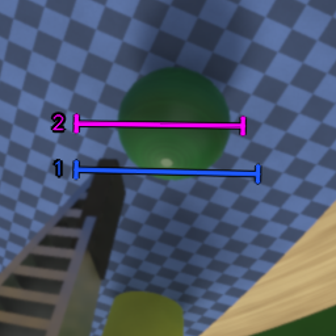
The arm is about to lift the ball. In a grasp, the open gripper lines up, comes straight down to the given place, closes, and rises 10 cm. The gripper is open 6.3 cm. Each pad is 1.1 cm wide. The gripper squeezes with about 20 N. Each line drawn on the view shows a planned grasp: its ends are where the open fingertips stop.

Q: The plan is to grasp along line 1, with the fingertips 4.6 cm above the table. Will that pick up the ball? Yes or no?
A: No
